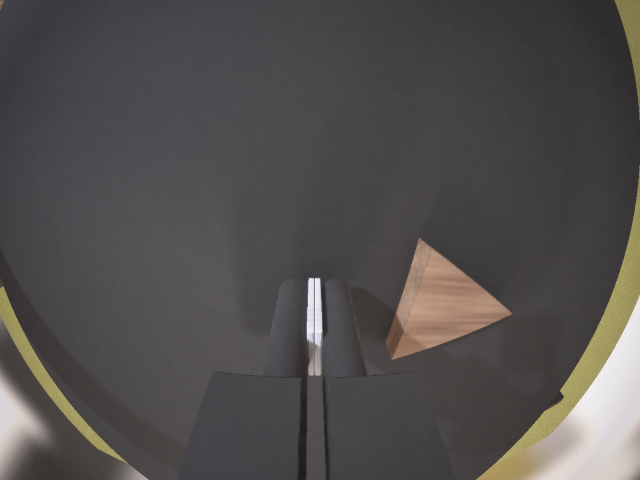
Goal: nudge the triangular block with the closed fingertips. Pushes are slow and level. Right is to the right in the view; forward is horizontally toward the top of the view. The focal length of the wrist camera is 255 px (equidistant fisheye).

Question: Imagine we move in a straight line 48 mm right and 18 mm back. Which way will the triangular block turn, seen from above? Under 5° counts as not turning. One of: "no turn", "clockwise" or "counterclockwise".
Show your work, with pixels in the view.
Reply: The push goes from (314, 300) to (416, 328).
In the view, it goes mostly right.
The center of mass is at (445, 305).
The push's line passes below the center of mass.
Pushing right, below the center of mass, turns it counterclockwise.
Answer: counterclockwise
